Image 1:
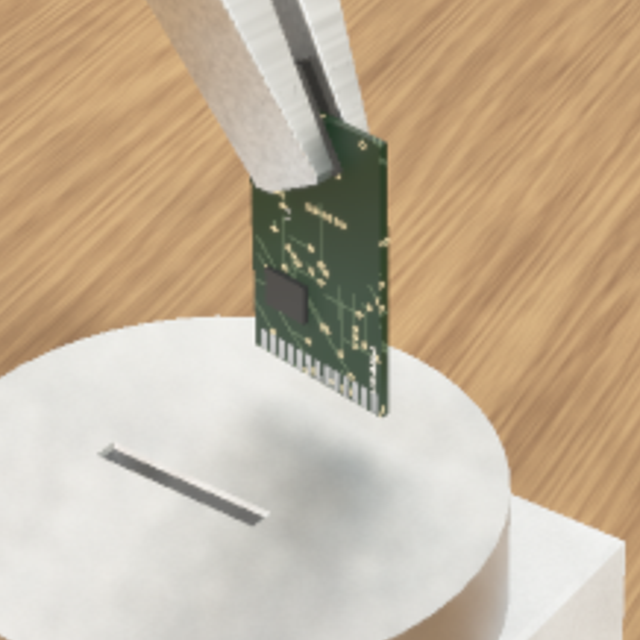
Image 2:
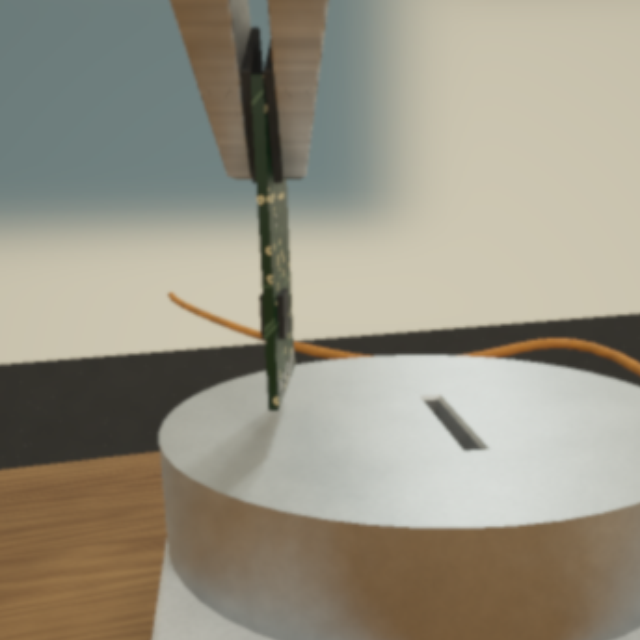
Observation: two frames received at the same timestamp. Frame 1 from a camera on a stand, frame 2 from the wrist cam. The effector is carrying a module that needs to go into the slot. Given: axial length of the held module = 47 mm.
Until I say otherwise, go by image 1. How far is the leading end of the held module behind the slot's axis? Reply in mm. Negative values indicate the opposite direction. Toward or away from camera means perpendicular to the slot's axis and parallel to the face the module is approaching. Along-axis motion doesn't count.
17
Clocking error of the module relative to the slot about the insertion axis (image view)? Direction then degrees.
CW 9.4 deg
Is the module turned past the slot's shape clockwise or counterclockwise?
clockwise
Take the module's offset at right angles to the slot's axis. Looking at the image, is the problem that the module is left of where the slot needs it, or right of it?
It's right of it.
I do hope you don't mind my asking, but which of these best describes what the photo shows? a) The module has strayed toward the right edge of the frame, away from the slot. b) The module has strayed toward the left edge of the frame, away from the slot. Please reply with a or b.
a
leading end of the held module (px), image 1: [320, 379]
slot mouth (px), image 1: [181, 483]
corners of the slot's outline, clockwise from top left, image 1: [102, 454], [114, 445], [264, 513], [252, 523]
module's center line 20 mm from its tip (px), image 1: [318, 268]
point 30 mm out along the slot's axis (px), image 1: [169, 313]
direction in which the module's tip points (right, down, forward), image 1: [0.05, 0.88, 0.47]
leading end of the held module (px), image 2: [282, 387]
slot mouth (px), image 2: [451, 419]
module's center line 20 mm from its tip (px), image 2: [277, 264]
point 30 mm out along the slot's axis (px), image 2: [455, 234]
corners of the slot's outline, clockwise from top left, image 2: [423, 396], [438, 395], [485, 448], [466, 449]
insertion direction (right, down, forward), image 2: [0.01, 0.96, 0.29]
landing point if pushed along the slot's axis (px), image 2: [284, 418]
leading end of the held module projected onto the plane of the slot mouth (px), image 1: [321, 408]
